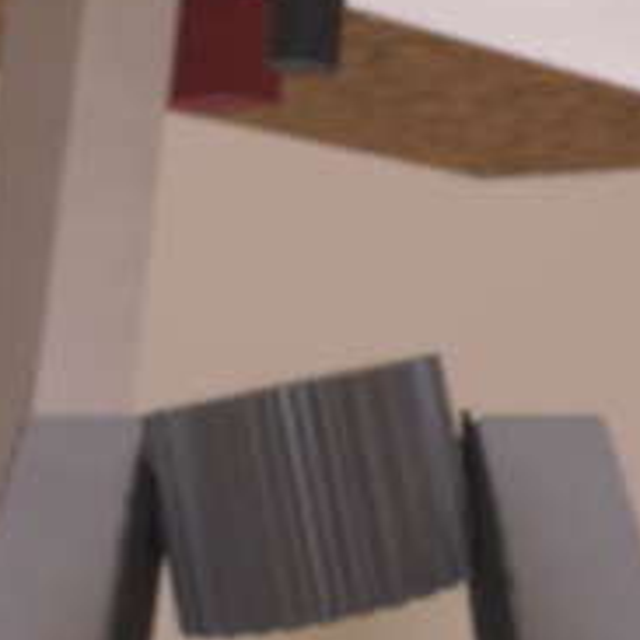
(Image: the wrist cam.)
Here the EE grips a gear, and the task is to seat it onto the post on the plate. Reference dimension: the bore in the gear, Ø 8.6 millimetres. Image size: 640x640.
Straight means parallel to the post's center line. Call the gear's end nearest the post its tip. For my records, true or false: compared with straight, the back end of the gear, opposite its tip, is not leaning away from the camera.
False
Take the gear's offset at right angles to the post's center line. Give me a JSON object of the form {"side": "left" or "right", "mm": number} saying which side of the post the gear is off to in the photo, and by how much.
{"side": "right", "mm": 1.6}
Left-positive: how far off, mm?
-1.6 mm
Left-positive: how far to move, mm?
1.6 mm
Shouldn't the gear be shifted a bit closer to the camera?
No
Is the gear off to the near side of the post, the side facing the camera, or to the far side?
near
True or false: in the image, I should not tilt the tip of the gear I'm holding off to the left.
True
